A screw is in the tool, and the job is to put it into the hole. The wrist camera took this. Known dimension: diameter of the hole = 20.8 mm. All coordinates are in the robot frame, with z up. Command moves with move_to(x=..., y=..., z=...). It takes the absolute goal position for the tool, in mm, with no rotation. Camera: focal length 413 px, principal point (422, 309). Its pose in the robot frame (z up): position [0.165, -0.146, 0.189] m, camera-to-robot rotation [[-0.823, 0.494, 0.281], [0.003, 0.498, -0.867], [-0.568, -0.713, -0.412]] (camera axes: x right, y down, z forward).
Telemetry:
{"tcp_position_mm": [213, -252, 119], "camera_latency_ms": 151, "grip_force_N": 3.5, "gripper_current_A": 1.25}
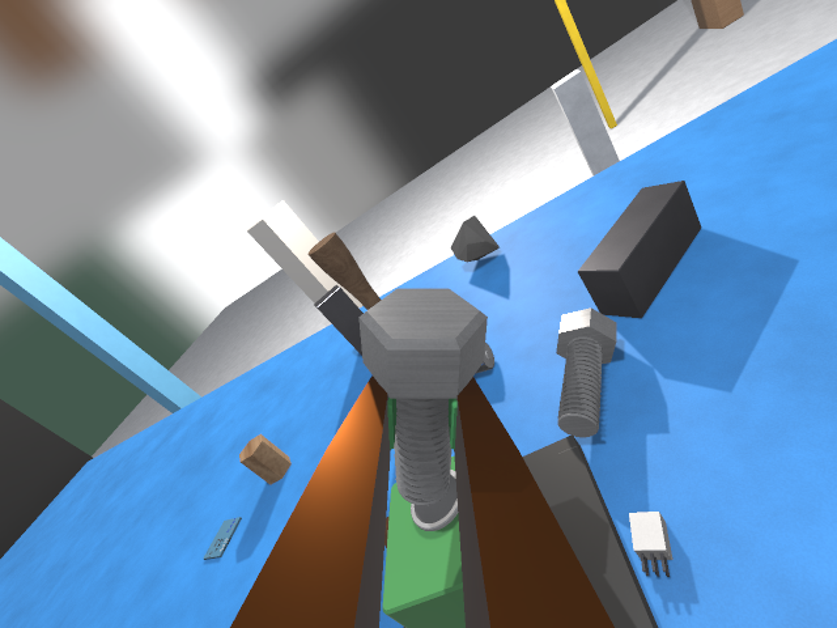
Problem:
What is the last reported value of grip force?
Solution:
3.5 N
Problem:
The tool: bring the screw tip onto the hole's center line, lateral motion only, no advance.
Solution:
move_to(x=217, y=-257, z=119)
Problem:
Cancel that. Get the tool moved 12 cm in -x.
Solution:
move_to(x=93, y=-252, z=119)
